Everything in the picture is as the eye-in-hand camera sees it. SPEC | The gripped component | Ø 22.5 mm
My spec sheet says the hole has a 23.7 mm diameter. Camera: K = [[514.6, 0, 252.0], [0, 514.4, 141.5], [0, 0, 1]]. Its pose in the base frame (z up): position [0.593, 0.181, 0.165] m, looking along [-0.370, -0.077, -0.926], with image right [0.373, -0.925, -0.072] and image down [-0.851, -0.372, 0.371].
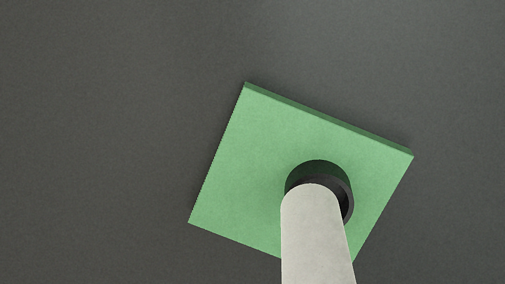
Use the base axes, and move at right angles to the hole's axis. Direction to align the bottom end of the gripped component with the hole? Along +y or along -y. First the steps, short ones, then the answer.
Move right ≈ 3.7 mm, along [0.48, -0.88, 0.00]
Move to the far side ≈ 2.5 mm, along [-0.88, -0.48, 0.00]
y: 3.7 × -0.88 + 2.5 × -0.48 = -4.5 mm
Final answer: -y
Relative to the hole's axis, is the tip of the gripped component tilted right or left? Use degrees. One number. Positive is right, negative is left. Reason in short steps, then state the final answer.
Tip at (309, 209)
30 mm back along its center line: (315, 256)
If it were straight, that would be at (312, 253)
The difference has a component of 2.5 px right
At about 3.05 px/mm, that's 2.5 / 3.05 = 0.8 mm
Its back end leans asin(0.8 / 30) = 2° that way, so its tip points left
Final answer: -2
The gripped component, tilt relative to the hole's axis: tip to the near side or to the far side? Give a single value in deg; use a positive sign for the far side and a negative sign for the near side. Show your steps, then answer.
Tip at (309, 209)
30 mm back along its center line: (315, 256)
If it were straight, that would be at (312, 253)
The difference has a component of 2.9 px to the far side
At about 2.57 px/mm, that's 2.9 / 2.57 = 1.1 mm
Its back end leans asin(1.1 / 30) = 2° that way, so its tip points to the near side
Final answer: -2
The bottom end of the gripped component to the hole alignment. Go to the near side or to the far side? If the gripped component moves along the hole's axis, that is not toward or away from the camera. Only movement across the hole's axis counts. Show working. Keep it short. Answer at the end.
Tip at (309, 209), hole at (318, 204)
Gap along the axis ≈ 7.4 mm
Pushed straight in, it lands at (309, 199)
Its miss has a component of 5.5 px to the near side
Scale that way ≈ 2.23 px/mm
Offset = 5.5 / 2.23 = 2.5 mm
Final answer: far side
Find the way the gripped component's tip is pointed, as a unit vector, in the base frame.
[0.02, 0.04, -1.00]
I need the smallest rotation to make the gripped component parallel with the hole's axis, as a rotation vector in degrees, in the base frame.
[-2, 1, 0]
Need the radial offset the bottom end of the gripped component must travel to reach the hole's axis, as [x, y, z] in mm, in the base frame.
[-0.4, -4.4, 0.0]
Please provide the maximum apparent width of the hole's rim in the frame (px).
60
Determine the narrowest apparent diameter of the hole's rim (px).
52
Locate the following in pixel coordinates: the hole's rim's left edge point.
(289, 206)
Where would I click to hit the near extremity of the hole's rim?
(316, 178)
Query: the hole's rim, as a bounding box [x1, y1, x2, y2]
[289, 178, 348, 230]
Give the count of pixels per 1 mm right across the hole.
2.5
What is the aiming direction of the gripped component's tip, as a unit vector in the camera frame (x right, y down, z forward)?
[0.04, -0.40, 0.91]
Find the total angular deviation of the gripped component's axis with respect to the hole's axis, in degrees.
3
